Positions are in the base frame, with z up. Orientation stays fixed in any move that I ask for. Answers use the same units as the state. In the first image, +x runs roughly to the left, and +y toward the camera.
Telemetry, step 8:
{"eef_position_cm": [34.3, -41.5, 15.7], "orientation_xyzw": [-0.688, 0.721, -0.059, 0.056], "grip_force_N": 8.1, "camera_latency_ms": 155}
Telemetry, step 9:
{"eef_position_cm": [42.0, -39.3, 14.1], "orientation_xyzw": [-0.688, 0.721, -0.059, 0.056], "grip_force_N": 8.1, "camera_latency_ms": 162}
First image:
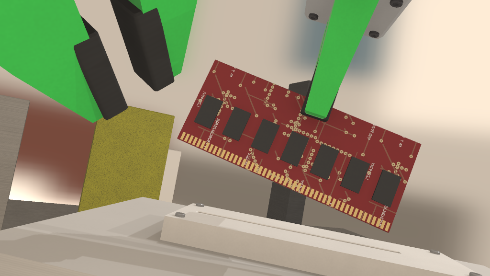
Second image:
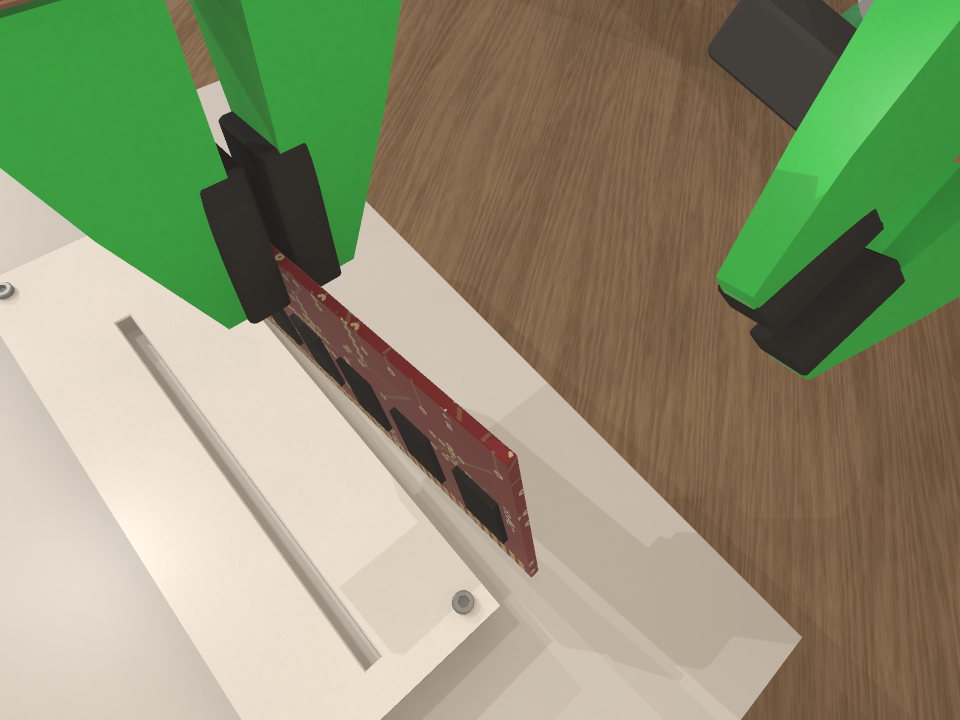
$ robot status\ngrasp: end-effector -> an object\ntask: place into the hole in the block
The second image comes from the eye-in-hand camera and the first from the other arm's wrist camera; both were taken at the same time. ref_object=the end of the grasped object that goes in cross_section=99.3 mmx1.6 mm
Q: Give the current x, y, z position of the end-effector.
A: [42.0, -39.3, 14.1]
